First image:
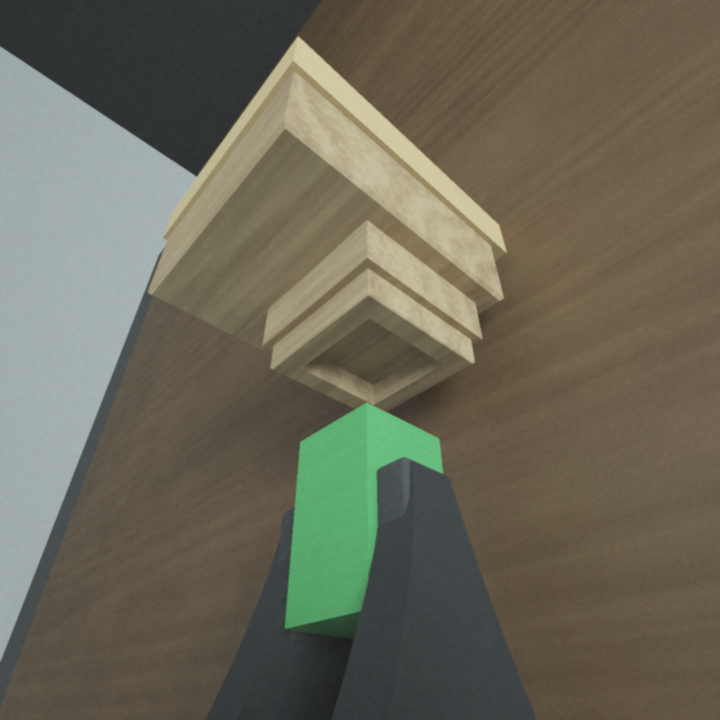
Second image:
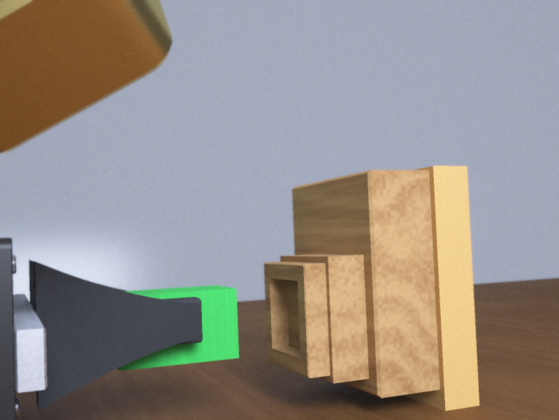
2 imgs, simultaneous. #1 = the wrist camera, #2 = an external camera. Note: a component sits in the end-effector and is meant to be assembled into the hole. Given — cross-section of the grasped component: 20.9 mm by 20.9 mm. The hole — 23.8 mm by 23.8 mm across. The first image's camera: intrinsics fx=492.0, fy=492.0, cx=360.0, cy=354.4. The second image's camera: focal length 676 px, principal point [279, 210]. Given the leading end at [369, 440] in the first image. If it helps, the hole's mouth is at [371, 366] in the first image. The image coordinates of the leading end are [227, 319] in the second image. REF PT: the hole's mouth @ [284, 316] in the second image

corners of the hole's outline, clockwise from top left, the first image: [301, 368], [369, 318], [443, 364], [373, 404]
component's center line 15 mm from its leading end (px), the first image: [370, 509]
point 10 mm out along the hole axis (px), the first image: [372, 402]
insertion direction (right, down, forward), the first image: [0.00, -0.78, 0.62]
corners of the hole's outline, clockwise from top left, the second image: [269, 278], [297, 280], [300, 358], [272, 348]
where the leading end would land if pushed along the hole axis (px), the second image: [283, 315]
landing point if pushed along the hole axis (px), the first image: [368, 367]

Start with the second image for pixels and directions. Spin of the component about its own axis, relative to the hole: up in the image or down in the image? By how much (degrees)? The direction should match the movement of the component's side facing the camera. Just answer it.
0°

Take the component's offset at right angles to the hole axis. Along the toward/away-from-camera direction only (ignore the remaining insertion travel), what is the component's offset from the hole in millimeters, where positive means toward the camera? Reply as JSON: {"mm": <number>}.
{"mm": -0.9}

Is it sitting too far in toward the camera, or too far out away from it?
Too far out away from it

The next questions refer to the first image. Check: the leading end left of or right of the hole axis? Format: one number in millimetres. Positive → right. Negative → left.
-0.8

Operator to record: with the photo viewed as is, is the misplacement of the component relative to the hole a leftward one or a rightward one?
Leftward
